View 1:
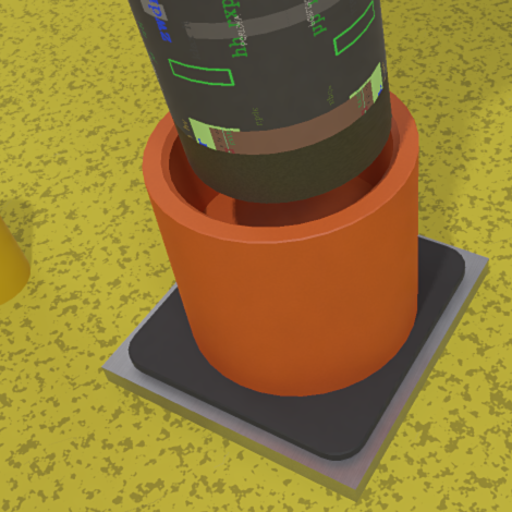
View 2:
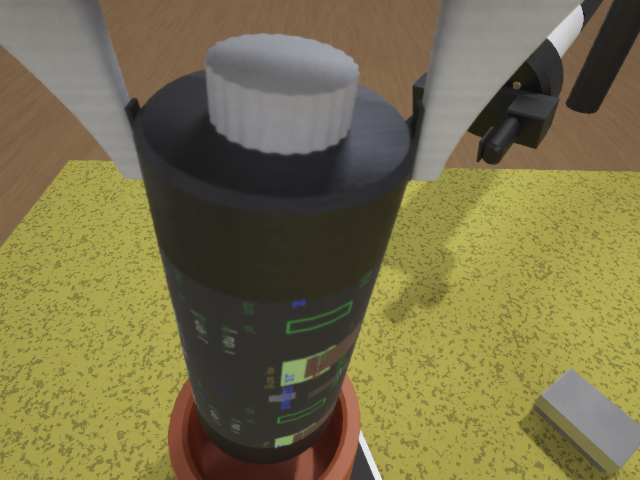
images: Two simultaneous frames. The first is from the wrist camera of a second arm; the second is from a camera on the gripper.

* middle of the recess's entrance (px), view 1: (279, 143)
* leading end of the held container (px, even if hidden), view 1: (288, 131)
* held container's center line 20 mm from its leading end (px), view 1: (276, 78)
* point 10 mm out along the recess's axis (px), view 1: (275, 117)
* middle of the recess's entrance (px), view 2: (266, 414)
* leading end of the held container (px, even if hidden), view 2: (267, 391)
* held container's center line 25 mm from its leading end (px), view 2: (268, 363)
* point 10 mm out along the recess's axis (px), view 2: (264, 404)
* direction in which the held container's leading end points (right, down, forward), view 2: [-0.11, 0.71, 0.69]
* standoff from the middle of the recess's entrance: 8.5 mm
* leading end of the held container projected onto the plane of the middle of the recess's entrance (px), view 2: (268, 399)
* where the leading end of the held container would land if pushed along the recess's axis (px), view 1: (292, 153)
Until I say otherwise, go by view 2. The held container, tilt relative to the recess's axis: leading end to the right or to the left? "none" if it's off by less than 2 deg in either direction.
left
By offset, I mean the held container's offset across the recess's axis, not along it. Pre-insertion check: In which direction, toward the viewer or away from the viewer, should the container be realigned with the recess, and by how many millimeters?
Toward the viewer, 6.5 mm
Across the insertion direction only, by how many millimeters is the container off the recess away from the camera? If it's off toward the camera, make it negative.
+6.5 mm
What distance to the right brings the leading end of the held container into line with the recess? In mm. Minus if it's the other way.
-2.2
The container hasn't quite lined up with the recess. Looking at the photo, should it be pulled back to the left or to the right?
It should be pulled back to the left.
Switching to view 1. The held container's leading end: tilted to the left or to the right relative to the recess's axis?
right
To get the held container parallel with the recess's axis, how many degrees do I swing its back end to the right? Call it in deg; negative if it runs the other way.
+4
